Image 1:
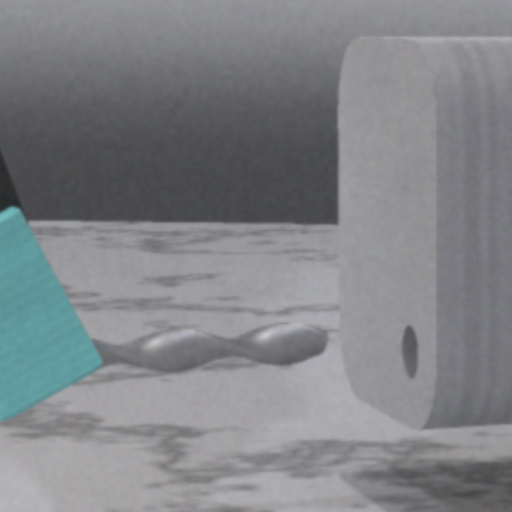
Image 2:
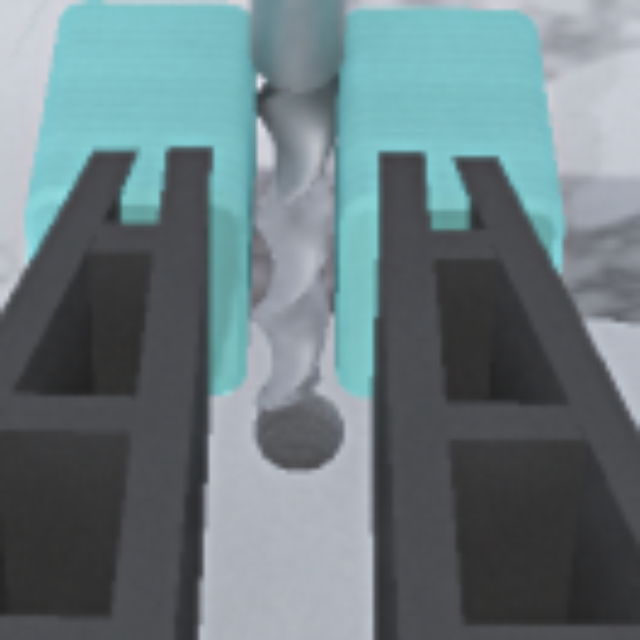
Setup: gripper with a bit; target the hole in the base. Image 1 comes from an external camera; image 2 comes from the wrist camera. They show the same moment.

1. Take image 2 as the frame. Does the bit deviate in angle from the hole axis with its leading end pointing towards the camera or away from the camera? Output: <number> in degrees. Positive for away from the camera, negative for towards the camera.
-0.4

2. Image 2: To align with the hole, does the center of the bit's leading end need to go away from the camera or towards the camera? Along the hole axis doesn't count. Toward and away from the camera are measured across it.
away

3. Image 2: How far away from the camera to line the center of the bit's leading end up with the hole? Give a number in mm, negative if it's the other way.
1.7

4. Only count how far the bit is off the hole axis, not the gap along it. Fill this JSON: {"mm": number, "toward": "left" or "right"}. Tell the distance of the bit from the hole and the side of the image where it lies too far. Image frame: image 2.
{"mm": 0.8, "toward": "left"}

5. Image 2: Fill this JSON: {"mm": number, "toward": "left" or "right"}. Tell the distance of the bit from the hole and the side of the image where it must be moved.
{"mm": 0.8, "toward": "right"}
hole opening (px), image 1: (410, 352)
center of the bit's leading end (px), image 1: (323, 342)
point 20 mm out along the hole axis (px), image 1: (228, 362)
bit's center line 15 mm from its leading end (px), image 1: (183, 350)
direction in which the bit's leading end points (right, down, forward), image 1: [0.93, -0.03, 0.38]
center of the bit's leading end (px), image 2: (288, 388)
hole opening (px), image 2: (299, 430)
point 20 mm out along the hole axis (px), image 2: (303, 287)
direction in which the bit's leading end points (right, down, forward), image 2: [-0.02, 0.53, 0.85]
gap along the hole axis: 9.9 mm
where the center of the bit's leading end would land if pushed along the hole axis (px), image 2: (287, 454)
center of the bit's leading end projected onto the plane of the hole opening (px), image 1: (412, 337)

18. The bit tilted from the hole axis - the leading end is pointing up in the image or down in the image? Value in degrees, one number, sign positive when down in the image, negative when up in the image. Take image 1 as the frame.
-0.4
